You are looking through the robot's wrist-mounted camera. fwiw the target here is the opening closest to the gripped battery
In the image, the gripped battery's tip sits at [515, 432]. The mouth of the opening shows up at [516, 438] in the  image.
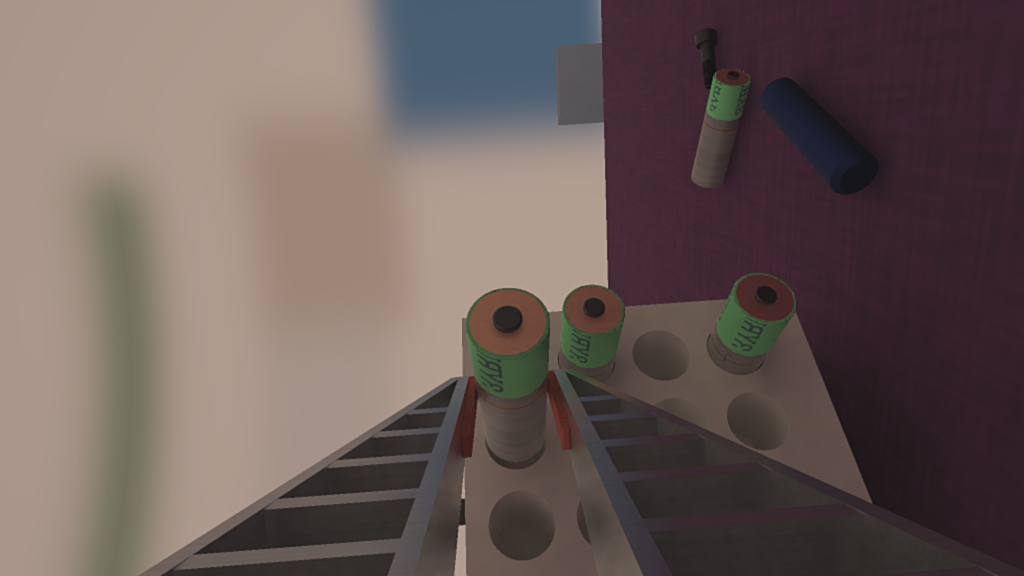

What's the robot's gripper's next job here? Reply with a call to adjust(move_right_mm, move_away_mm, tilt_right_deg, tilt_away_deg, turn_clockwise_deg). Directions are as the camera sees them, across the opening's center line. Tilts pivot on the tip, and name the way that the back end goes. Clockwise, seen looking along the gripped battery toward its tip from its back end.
adjust(0.0, 0.0, 0, 0, 0)
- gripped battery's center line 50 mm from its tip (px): [507, 321]
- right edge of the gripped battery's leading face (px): [545, 430]
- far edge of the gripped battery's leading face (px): [513, 404]
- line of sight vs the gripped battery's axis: 21°
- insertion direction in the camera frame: [0.02, 0.58, 0.81]
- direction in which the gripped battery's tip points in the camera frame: [0.02, 0.58, 0.81]
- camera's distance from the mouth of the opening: 15.0 cm
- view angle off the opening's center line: 21°
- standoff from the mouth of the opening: 4 mm
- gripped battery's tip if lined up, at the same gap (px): [515, 432]
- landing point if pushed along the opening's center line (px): [515, 438]
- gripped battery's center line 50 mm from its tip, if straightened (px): [507, 321]
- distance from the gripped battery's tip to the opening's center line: 0 mm
